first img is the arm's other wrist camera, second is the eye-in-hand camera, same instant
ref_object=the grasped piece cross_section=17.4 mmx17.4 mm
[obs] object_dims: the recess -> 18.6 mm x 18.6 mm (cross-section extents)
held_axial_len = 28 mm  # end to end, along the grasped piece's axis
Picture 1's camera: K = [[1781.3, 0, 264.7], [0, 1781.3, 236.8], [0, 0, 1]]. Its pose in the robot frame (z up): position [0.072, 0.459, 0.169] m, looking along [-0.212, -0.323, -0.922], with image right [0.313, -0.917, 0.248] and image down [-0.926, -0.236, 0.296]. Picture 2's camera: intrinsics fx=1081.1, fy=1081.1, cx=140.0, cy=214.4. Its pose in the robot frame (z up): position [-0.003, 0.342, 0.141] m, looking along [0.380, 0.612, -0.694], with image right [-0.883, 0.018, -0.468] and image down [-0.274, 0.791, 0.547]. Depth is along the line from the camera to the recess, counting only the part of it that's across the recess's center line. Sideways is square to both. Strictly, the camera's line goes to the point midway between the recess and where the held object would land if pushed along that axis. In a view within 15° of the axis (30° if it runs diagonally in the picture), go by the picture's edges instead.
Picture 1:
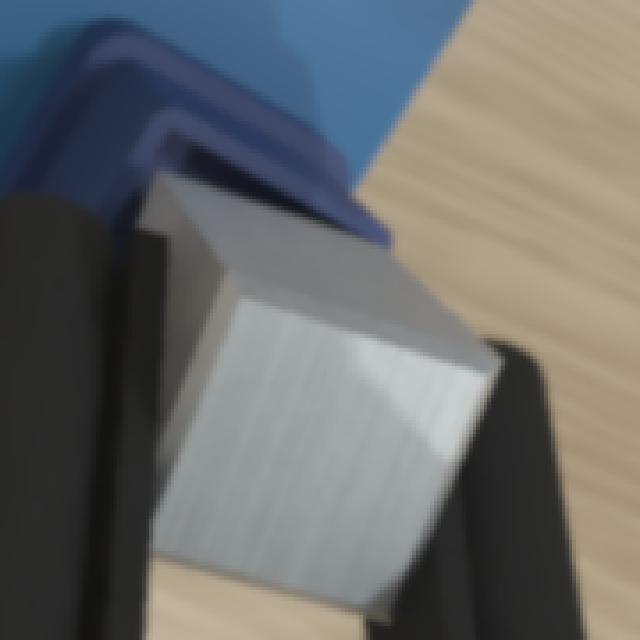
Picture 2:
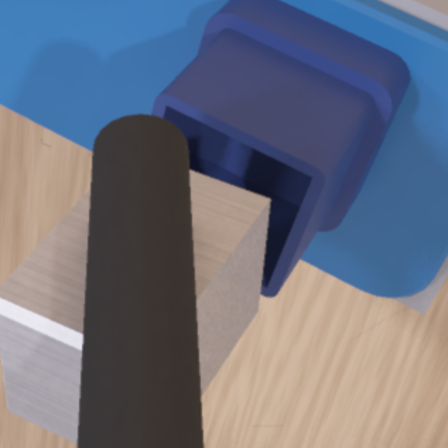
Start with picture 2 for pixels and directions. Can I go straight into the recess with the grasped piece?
Not yet. Tilt the grasped piece's back end 4° towards the camera, pivoting on its tip. Roll it 11° clockwise, as seen from its back end. Then push it straight in.
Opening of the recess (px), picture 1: [210, 291]
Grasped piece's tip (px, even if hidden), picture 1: [227, 317]
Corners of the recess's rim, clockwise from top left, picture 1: [170, 127], [375, 242], [248, 445], [40, 342]
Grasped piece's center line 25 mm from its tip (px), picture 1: [305, 442]
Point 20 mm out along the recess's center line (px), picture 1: [279, 392]
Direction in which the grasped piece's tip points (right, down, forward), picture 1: [-0.20, -0.25, 0.95]
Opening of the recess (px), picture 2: [218, 199]
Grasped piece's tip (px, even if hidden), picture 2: [198, 226]
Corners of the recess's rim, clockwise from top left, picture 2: [166, 105], [312, 177], [267, 288], [135, 219]
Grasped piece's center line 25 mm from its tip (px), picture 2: [82, 374]
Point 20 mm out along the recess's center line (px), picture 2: [138, 301]
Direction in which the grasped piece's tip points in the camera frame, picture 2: [0.50, -0.58, 0.64]
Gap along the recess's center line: 5.6 mm
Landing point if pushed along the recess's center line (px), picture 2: [218, 200]
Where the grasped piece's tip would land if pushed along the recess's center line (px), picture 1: [210, 292]
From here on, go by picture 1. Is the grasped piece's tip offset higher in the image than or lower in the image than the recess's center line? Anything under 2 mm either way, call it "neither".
neither
